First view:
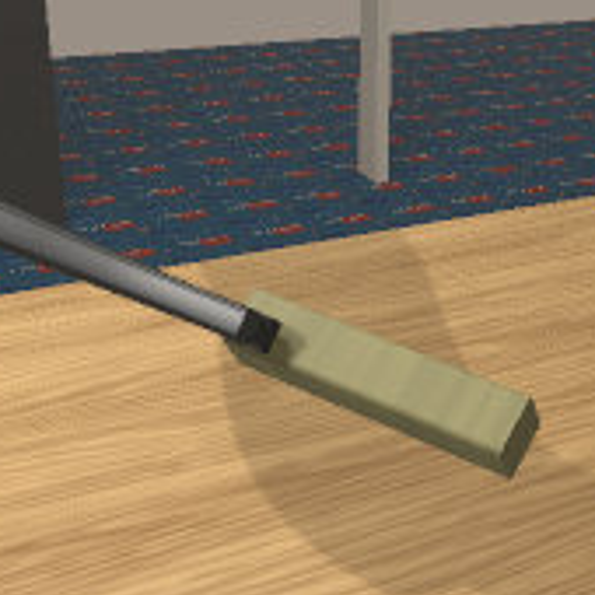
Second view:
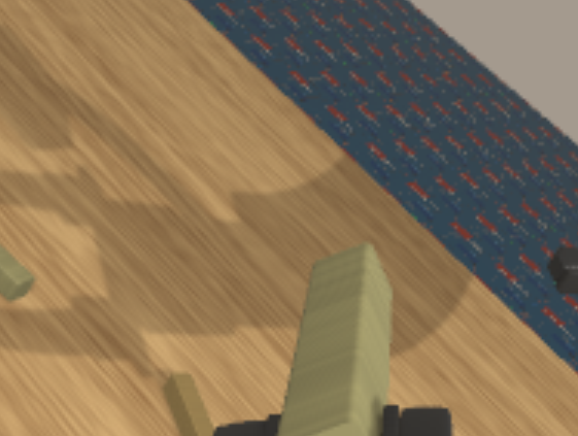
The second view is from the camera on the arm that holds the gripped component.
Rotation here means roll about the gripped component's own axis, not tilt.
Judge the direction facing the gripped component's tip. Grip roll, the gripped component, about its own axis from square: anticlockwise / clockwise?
clockwise

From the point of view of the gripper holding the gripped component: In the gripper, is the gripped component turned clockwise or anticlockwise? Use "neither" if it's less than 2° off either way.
anticlockwise

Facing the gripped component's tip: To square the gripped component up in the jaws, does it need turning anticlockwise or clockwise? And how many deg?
18° anticlockwise
